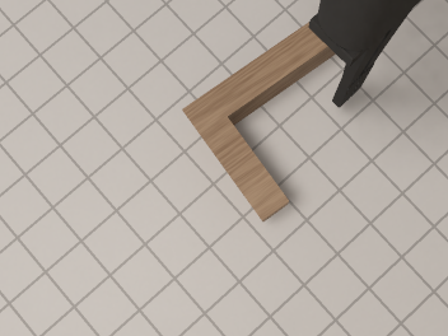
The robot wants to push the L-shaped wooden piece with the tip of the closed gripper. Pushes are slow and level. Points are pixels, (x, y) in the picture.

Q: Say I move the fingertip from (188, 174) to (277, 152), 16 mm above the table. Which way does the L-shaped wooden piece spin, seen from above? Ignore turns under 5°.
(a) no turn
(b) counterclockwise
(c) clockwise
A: b
